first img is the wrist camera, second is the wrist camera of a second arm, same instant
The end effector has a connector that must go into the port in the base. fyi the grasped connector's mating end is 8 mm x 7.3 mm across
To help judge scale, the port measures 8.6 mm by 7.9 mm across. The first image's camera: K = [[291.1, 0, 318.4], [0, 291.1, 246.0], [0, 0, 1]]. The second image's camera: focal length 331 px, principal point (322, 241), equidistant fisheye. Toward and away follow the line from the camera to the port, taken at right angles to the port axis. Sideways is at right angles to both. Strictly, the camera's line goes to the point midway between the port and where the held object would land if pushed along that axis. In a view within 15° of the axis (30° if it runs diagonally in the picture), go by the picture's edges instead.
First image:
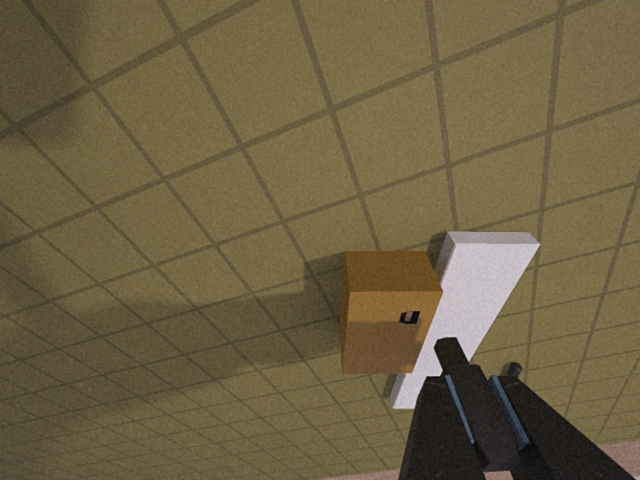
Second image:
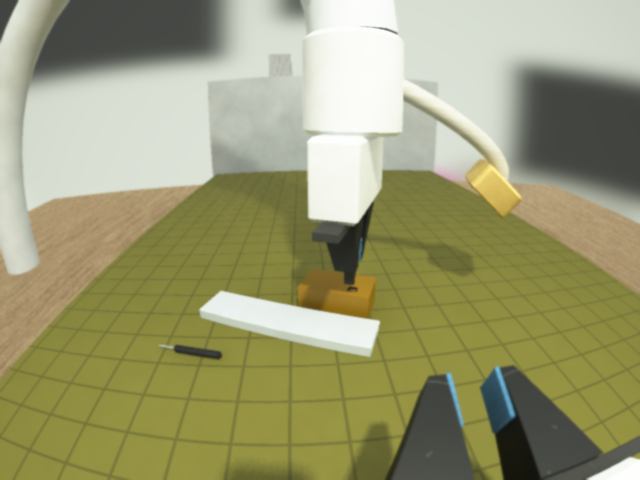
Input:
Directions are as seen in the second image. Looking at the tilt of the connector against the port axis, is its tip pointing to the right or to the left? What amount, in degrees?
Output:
right, 0.6°
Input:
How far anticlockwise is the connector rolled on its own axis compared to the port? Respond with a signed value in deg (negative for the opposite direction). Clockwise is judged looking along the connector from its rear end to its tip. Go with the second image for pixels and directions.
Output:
0.0
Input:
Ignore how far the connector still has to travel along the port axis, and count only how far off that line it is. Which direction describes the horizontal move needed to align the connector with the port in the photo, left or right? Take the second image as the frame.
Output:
Right
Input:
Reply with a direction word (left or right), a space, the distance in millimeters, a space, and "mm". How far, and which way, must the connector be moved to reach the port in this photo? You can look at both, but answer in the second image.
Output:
right 2 mm
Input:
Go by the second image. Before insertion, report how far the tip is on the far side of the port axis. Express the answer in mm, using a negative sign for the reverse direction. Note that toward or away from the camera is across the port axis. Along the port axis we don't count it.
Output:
-10
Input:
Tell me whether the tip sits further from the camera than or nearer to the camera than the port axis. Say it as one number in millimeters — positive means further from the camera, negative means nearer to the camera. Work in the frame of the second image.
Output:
-10
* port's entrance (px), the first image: (409, 317)
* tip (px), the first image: (444, 342)
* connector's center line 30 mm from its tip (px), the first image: (482, 428)
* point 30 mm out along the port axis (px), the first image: (431, 389)
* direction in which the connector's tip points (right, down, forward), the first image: [-0.06, -0.61, 0.79]
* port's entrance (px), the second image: (352, 289)
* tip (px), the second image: (349, 282)
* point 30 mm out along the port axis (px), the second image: (353, 256)
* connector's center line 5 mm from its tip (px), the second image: (350, 277)
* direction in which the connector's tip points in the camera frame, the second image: [0.02, 0.91, 0.42]
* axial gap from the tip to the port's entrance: 12 mm
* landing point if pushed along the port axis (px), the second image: (349, 295)
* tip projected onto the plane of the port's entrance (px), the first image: (434, 317)
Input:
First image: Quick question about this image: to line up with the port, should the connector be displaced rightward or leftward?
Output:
It should be displaced leftward.
